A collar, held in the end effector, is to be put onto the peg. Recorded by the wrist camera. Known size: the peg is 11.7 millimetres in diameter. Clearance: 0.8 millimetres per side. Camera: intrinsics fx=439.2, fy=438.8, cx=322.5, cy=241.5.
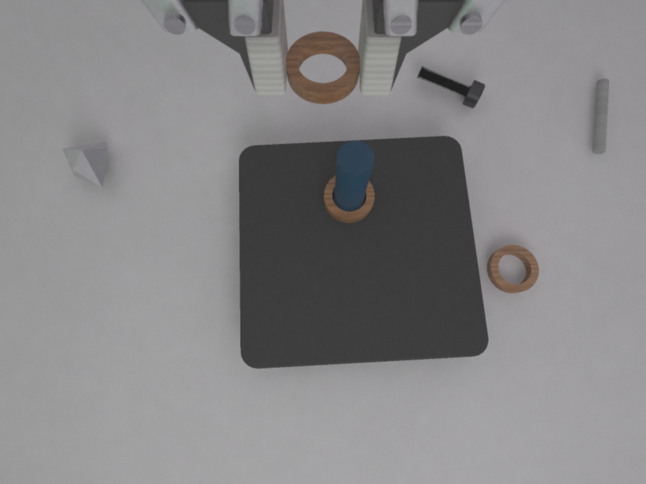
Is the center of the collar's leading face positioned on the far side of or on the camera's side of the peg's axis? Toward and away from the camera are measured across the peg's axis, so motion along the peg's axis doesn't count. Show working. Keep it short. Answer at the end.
Lower end at [322, 74], peg at [355, 157]
Gap along the axis ≈ 21.7 mm
Pushed straight on, it lands at [322, 115]
Its miss has a component of 40.0 px away from the camera
Scale that way ≈ 2.87 px/mm
Offset = 40.0 / 2.87 = 13.9 mm
=> far side
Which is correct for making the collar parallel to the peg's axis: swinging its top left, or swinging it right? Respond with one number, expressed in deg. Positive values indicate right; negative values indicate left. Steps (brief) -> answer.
Lower end at [322, 74]
10 mm back along its center line: [322, 47]
If it were straight, that would be at [322, 49]
The difference has a component of 0.2 px left
At about 3.98 px/mm, that's 0.2 / 3.98 = 0.1 mm
Its top leans asin(0.1 / 10) = 1° that way, so its lower end points right
=> 1
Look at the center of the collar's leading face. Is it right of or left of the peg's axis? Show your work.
Lower end at [322, 74], peg at [355, 157]
Gap along the axis ≈ 21.7 mm
Pushed straight on, it lands at [322, 115]
Its miss has a component of 35.8 px left
Scale that way ≈ 3.15 px/mm
Offset = 35.8 / 3.15 = 11.4 mm
=> left
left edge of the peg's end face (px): [337, 156]
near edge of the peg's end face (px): [354, 175]
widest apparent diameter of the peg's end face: 37 px
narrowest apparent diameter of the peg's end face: 34 px
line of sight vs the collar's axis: 39 deg
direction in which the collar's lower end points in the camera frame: [0.00, 0.30, 0.95]
